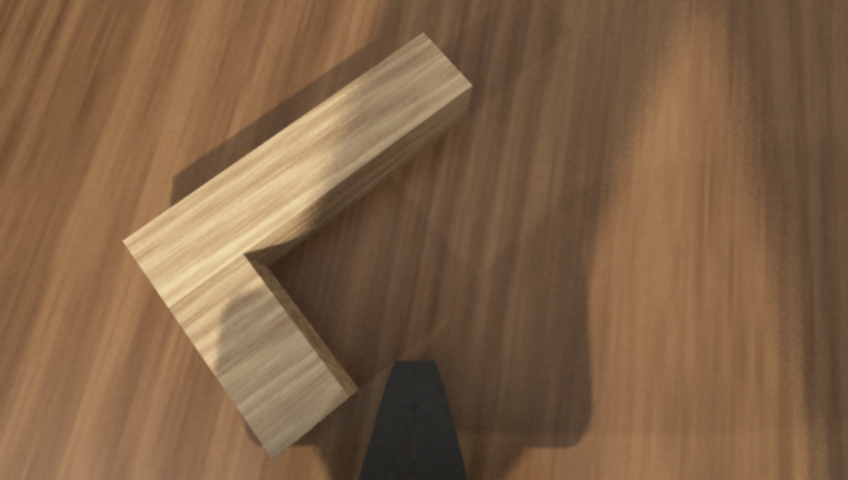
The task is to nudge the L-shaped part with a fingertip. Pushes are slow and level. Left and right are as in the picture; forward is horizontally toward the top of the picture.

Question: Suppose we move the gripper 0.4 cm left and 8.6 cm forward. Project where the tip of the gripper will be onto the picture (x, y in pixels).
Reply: (403, 104)

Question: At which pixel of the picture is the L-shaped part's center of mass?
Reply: (301, 225)

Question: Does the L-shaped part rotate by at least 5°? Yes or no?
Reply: Yes
